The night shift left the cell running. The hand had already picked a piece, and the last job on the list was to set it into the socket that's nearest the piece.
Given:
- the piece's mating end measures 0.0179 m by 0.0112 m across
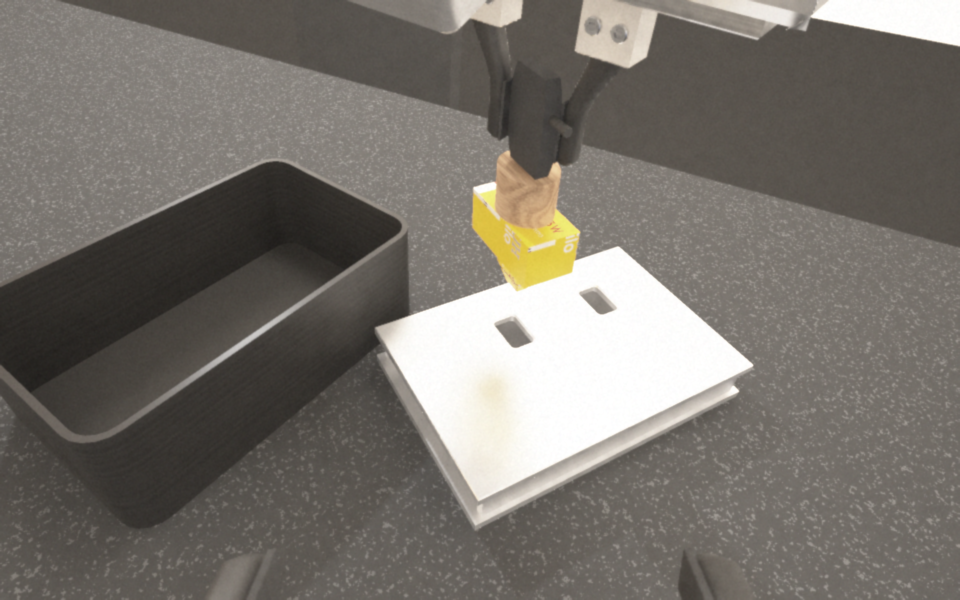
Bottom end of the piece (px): [516, 283]
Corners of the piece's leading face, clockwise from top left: [505, 279], [517, 275], [528, 288], [516, 292]
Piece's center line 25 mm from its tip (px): [521, 234]
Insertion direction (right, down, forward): [-0.07, 0.73, 0.68]
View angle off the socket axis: 44.9°
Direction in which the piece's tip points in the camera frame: [-0.03, 0.73, 0.68]
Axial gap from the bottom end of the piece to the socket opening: 28 mm
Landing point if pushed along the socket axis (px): [510, 331]

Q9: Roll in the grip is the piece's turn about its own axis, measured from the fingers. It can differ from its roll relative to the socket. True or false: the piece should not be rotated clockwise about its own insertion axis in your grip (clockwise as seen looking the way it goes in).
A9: True

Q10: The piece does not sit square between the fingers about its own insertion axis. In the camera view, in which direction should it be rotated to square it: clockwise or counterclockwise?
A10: Counterclockwise

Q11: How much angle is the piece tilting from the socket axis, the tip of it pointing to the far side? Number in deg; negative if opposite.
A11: 0.5

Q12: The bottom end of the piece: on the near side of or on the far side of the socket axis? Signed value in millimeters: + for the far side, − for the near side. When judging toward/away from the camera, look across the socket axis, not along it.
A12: -1

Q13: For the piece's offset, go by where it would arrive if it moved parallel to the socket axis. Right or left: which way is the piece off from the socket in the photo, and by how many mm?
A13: Left, 2 mm

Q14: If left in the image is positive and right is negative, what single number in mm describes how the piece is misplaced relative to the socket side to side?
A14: +2 mm

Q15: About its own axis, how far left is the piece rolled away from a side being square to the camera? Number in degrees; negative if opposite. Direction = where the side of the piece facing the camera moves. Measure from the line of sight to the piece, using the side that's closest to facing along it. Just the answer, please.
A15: -33.7
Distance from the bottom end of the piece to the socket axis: 2 mm
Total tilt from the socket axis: 1.8°
